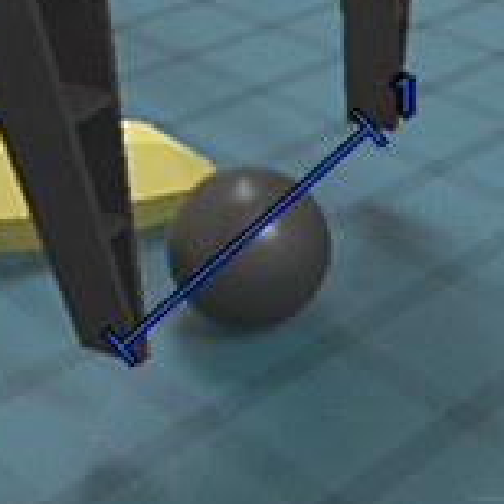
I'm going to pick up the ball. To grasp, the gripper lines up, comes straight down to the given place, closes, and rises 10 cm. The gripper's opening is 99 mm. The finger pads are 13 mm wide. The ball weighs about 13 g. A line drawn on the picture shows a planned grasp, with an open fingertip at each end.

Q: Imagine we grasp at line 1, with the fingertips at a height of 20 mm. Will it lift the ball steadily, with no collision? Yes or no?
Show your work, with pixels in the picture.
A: Open fingertips: (120, 347) and (369, 127)
Way in: clear.
The fingers overlap it by 14 mm from their tips.
Width at the pads: 33 mm
Once gripped, the pads press on it about 10° from head-on.
Weight: about 13 g
Center of mass: (249, 247), 0 mm horizontally from the middle of where it's gripped
The pads can hold that.
Answer: Yes
